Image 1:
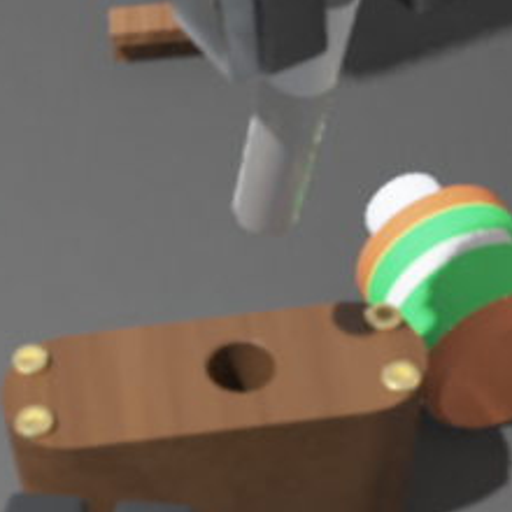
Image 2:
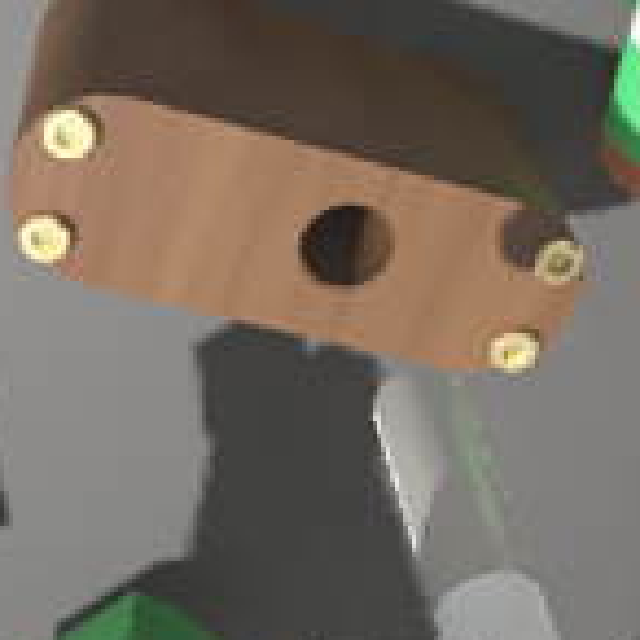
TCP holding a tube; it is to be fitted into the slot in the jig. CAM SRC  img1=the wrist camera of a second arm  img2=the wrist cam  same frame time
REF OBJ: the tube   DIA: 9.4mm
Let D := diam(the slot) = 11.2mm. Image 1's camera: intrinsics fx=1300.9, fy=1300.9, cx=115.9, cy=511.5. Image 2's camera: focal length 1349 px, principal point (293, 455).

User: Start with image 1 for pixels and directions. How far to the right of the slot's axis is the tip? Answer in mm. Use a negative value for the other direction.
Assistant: 3
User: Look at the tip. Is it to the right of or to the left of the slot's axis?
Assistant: right
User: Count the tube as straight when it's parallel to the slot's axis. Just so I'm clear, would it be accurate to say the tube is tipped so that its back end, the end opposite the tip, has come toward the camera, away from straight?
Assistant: Yes
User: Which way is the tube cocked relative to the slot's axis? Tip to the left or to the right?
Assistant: left
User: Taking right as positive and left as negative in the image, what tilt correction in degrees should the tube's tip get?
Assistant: 9°
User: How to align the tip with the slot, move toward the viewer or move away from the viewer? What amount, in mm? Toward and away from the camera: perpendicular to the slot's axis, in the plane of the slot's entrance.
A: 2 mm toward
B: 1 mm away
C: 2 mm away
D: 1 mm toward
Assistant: A
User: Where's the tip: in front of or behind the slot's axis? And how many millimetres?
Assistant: 2 mm behind
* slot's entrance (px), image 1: (241, 364)
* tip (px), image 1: (264, 214)
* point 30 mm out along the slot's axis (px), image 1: (241, 227)
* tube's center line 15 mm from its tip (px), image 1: (283, 137)
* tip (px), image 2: (417, 396)
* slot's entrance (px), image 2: (348, 248)
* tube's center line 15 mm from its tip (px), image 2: (454, 507)
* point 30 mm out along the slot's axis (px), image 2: (377, 398)
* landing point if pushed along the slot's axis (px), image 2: (381, 245)
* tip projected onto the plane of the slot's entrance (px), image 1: (262, 354)
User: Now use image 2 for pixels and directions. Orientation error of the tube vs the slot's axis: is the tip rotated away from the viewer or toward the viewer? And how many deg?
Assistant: 9° toward
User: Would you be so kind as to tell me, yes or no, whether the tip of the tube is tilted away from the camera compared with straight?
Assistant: No
